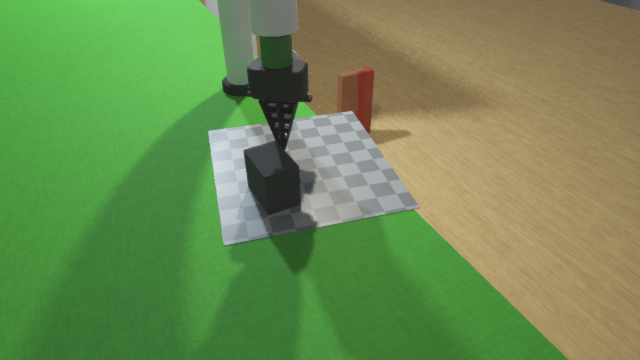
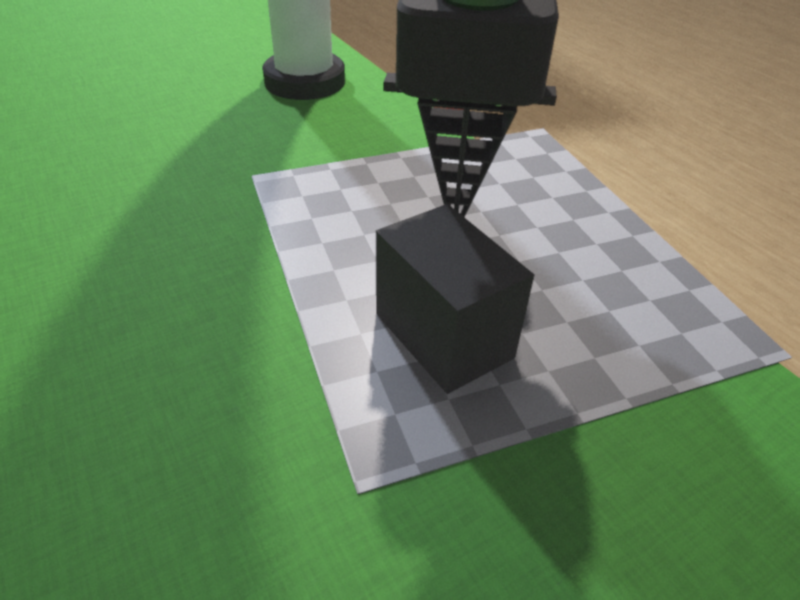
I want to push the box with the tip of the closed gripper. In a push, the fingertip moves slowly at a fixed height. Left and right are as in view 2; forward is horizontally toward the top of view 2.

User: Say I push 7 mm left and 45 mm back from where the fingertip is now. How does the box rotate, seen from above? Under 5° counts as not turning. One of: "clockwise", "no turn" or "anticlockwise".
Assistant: anticlockwise
